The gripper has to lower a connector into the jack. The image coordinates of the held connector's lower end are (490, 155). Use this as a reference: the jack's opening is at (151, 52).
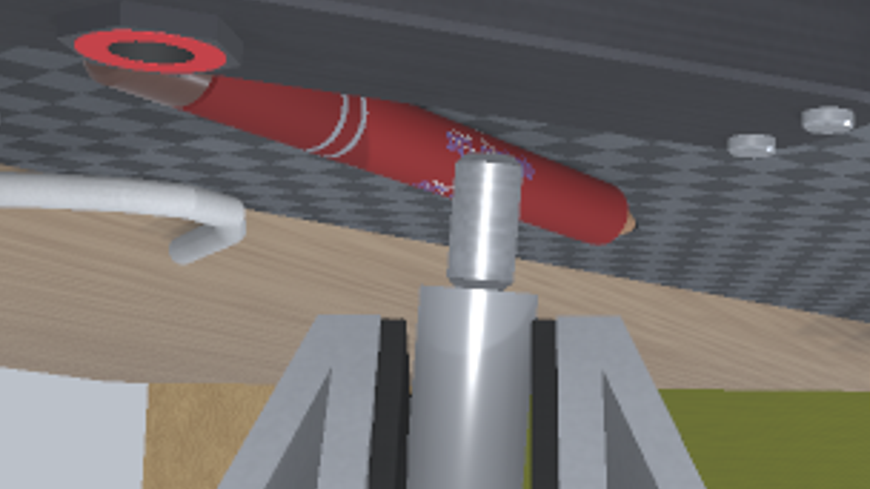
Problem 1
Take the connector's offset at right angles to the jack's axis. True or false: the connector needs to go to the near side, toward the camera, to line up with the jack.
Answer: True
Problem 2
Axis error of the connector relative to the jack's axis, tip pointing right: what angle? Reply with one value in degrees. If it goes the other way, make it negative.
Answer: 1
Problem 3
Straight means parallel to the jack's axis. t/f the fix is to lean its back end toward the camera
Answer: true
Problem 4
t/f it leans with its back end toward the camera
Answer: false
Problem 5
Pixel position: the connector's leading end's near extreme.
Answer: (492, 153)
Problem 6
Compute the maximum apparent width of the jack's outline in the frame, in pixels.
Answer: 88
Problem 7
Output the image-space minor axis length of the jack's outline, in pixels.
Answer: 22
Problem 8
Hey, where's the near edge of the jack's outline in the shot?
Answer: (146, 40)
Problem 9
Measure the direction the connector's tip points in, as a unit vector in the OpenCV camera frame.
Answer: [0.08, -1.00, -0.05]
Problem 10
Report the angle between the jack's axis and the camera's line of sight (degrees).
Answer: 75
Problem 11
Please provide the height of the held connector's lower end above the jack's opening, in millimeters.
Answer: 2.5
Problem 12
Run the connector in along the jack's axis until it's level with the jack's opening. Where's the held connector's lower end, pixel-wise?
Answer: (491, 124)
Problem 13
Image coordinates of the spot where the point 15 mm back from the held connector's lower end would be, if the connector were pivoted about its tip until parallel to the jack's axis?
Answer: (481, 338)
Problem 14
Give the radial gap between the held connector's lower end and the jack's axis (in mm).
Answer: 29.9
